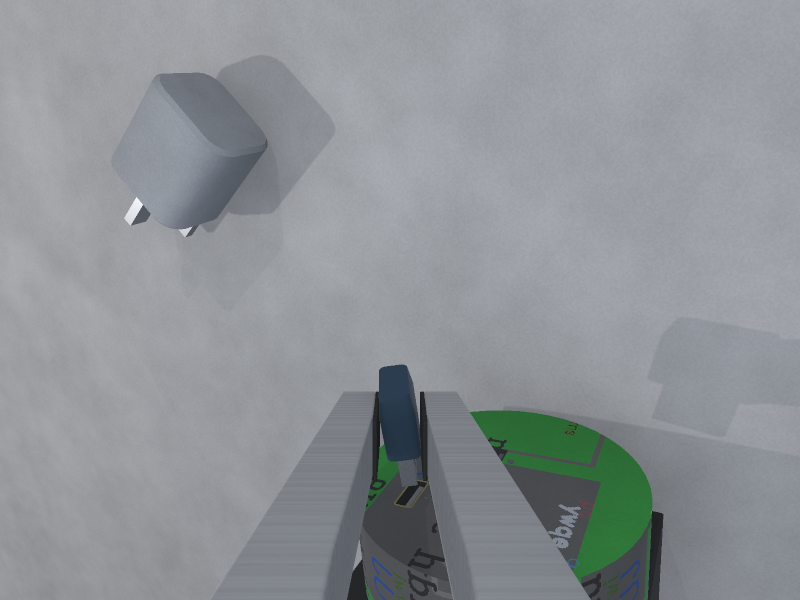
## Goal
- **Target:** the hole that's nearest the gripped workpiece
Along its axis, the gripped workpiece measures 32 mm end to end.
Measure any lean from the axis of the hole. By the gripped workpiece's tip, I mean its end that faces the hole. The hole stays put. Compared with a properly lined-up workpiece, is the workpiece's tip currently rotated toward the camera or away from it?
The tip is rotated 10° away from the camera.
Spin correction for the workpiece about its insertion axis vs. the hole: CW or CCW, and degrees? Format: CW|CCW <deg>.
CW 27
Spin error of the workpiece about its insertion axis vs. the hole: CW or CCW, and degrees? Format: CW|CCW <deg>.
CCW 27
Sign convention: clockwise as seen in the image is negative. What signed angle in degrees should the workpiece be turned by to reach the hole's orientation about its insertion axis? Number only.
-27
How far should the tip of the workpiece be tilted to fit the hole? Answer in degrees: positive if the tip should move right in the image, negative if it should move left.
-3°
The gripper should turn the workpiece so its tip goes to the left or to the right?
So the tip goes to the left.
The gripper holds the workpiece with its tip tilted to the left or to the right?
The tip is tilted to the right.
